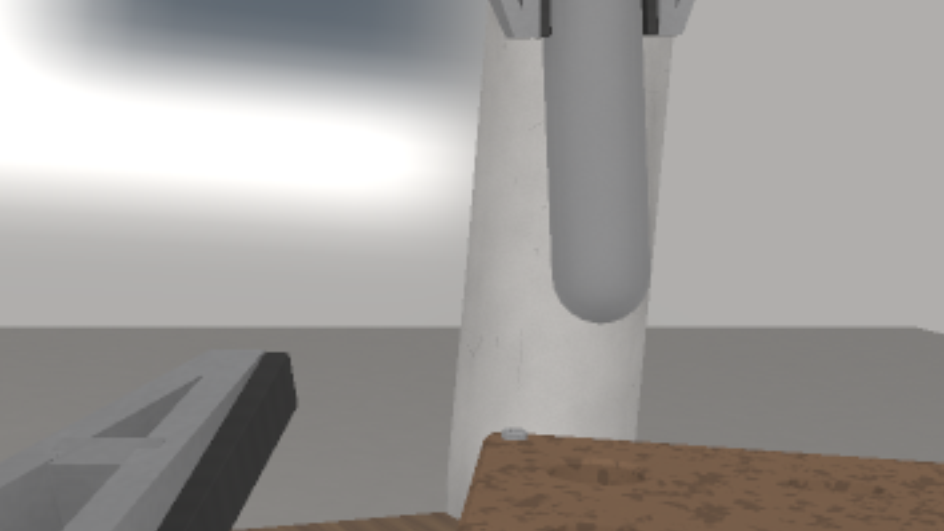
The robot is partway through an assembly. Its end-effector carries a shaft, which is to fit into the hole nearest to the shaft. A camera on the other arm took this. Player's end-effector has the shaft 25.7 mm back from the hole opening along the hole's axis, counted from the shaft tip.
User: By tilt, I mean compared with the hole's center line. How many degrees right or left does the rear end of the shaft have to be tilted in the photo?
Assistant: 8° right.

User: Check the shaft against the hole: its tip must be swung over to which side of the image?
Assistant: Left

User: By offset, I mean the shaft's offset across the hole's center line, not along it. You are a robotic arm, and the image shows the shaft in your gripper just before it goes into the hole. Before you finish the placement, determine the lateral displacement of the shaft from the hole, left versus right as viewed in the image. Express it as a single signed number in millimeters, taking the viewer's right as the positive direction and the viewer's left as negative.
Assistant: -1.4 mm

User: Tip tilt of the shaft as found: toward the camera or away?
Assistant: As found, the tip is tilted 3° away from the camera.

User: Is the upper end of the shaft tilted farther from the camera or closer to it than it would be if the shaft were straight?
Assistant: closer

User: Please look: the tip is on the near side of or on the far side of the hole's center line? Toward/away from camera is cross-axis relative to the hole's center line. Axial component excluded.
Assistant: near side

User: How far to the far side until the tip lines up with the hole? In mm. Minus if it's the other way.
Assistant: 4.5
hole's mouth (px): (597, 470)
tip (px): (603, 321)
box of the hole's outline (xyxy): [547, 458, 646, 483]
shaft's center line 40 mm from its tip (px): (594, 77)
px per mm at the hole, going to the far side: 1.4
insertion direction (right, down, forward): [-0.10, 0.99, 0.03]
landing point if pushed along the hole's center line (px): (588, 476)
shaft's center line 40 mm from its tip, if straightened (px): (626, 78)
